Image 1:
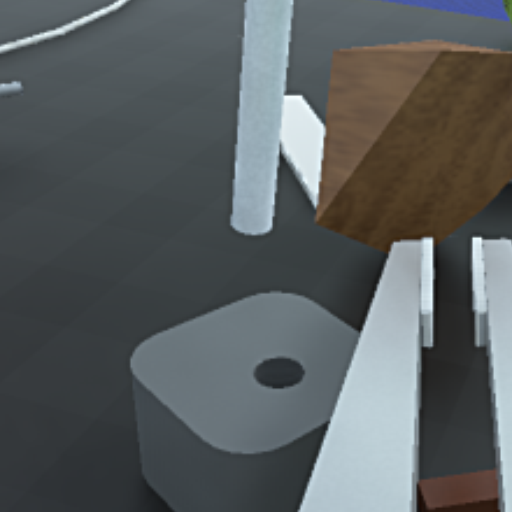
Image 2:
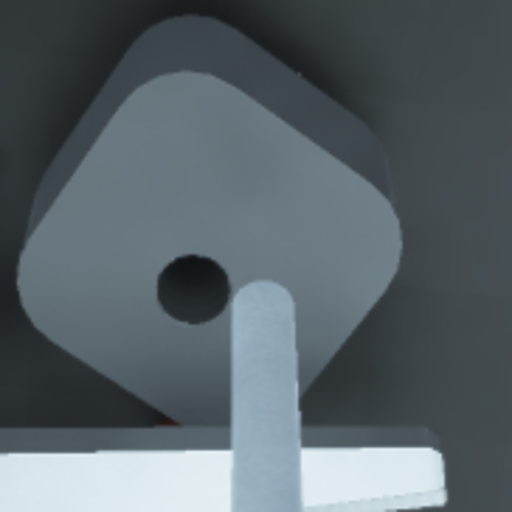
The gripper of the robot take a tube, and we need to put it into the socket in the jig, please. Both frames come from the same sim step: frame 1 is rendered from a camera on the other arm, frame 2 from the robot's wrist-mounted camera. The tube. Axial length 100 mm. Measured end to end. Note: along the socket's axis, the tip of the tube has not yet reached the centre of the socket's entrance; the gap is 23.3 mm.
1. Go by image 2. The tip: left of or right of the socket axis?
right
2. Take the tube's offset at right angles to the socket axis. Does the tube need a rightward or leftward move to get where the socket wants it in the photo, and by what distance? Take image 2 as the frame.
Leftward, 7.7 mm
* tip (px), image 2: (262, 308)
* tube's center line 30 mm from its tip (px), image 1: (265, 48)
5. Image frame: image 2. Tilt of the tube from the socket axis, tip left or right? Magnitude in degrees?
left, 0.2°
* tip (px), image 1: (251, 224)
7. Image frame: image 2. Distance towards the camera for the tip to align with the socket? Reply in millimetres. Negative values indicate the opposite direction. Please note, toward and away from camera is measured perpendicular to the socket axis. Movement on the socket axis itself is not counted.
-7.2
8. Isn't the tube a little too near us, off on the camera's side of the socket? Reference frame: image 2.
Yes
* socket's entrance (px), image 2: (193, 290)
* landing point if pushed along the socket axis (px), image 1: (254, 338)
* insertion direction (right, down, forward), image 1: [-0.09, 0.86, 0.50]
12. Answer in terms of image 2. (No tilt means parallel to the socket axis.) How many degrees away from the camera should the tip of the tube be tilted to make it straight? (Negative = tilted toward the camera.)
5.0°
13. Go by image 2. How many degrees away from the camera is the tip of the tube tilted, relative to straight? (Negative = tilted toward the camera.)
-5.0°
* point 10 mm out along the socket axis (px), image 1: (279, 323)
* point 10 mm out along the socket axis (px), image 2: (191, 323)
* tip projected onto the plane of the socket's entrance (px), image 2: (261, 232)
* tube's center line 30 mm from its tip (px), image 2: (266, 455)
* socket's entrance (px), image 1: (279, 371)
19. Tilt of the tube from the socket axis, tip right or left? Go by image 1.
left
